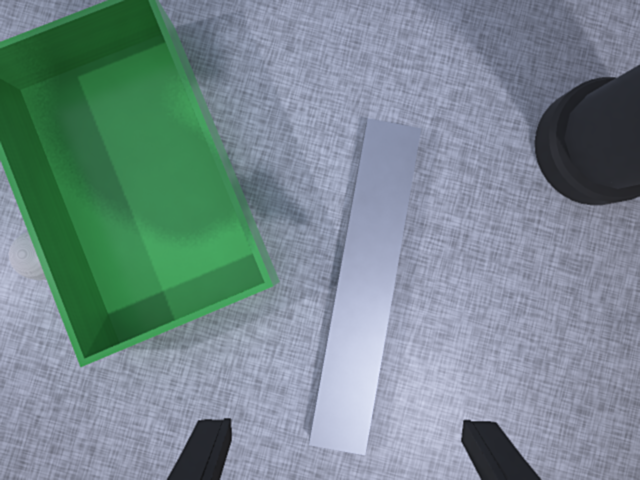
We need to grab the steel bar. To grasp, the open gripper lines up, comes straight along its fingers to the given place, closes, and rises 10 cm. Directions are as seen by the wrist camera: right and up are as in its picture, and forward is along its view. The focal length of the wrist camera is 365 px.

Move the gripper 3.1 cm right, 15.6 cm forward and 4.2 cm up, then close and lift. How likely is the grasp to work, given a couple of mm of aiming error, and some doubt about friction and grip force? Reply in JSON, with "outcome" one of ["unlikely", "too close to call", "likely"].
{"outcome": "too close to call"}

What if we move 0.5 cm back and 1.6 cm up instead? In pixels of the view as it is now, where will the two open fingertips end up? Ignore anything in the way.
[227, 380] and [469, 382]
